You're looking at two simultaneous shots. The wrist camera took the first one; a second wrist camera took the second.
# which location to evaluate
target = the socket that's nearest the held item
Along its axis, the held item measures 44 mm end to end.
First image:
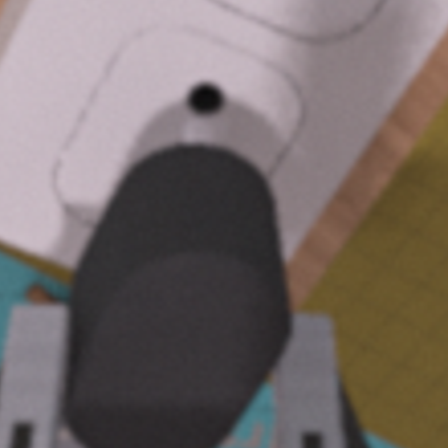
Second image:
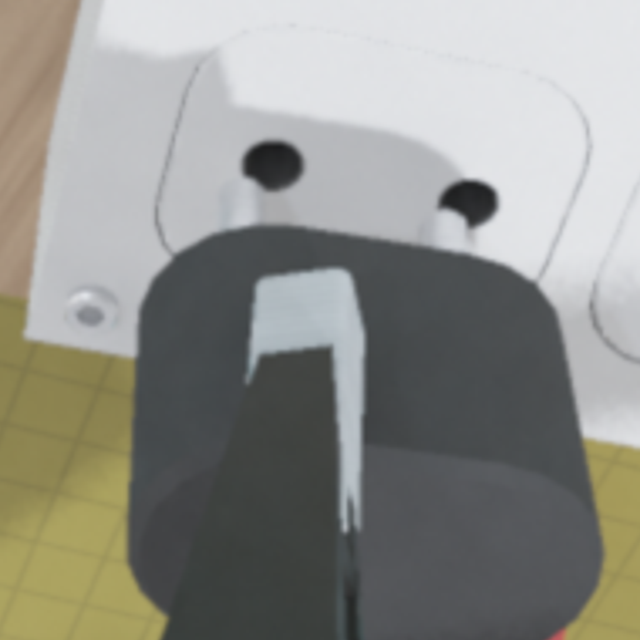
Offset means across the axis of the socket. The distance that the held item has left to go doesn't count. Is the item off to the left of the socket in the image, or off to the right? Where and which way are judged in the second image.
It's off to the left.

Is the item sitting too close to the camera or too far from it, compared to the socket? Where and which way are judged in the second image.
Too close

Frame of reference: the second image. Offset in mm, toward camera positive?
0.7 mm

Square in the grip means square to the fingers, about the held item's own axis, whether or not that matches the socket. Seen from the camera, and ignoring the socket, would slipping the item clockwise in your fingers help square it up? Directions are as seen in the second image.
No

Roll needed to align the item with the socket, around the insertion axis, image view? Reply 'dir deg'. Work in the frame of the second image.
cw 2
